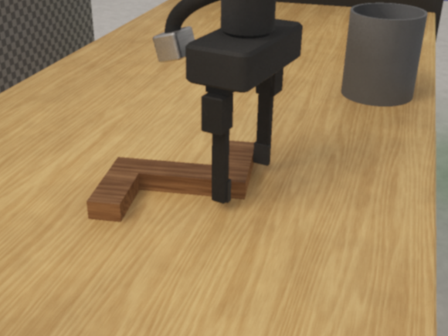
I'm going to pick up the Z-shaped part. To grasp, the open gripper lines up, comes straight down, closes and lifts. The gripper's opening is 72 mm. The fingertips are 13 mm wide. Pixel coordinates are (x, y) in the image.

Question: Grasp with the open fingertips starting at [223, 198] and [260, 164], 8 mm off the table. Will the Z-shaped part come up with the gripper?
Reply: No.
